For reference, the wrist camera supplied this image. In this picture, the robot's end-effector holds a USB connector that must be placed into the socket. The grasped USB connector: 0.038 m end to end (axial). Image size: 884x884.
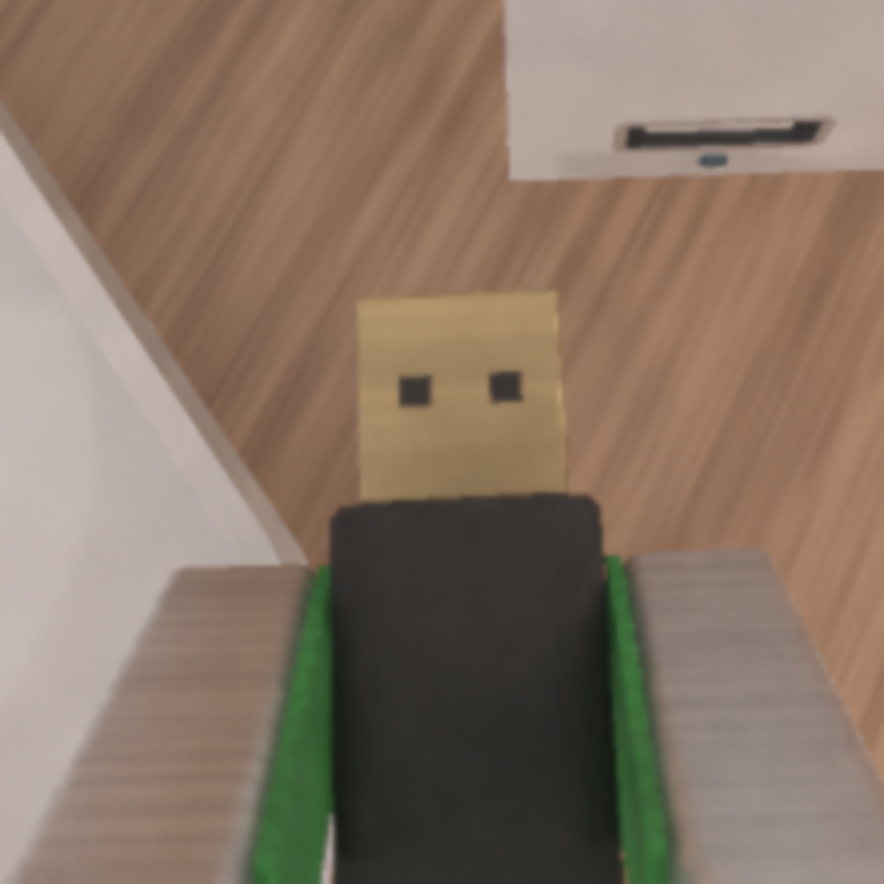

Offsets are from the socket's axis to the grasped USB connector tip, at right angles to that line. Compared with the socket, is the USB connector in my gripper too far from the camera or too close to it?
It's too close to the camera.

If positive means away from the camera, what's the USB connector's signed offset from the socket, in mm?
-3.6 mm

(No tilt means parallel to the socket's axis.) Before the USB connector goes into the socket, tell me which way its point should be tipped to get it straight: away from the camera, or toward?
Away

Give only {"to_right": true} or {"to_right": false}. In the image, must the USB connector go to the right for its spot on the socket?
{"to_right": true}

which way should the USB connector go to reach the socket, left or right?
right
